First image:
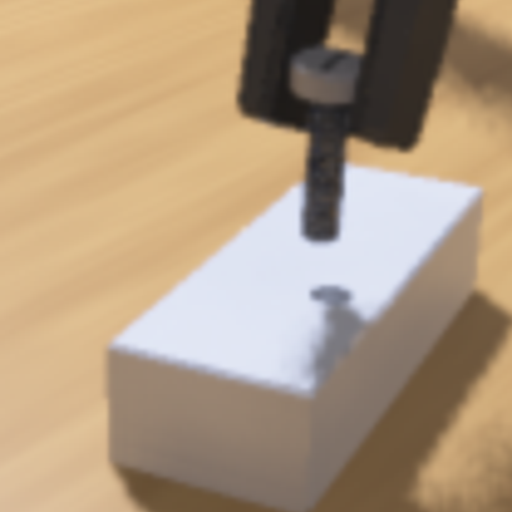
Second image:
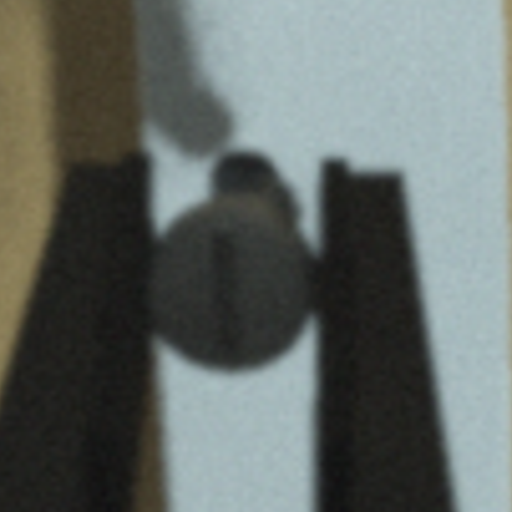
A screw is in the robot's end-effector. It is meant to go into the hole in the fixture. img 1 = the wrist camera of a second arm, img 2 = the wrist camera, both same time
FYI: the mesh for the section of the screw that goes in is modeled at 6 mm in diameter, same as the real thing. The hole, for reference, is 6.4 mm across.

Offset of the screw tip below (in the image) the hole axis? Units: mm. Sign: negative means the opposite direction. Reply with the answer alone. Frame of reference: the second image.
-0.3
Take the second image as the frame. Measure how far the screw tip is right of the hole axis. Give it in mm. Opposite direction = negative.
+2.2
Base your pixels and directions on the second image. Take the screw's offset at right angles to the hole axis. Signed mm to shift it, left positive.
2.2 mm
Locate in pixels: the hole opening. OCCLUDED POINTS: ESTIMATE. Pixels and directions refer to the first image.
[331, 294]
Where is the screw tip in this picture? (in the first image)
[319, 234]
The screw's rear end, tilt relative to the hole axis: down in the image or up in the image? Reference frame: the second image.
up
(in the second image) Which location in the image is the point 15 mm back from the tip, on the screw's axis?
[247, 251]
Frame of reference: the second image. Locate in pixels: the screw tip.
[268, 210]
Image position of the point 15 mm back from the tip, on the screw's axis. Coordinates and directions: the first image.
[327, 141]
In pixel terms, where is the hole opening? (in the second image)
[244, 185]
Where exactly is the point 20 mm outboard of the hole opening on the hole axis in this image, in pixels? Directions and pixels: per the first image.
[336, 167]
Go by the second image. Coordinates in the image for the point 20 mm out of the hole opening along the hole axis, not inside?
[234, 251]
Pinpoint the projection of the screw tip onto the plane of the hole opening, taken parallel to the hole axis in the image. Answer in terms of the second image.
[270, 182]
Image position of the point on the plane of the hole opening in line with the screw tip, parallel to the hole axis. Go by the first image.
[317, 292]
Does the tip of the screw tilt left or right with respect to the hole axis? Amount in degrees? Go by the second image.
4° right
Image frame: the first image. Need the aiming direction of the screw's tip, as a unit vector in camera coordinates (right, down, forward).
[-0.02, 0.88, 0.47]
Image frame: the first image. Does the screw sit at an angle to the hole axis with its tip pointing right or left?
left
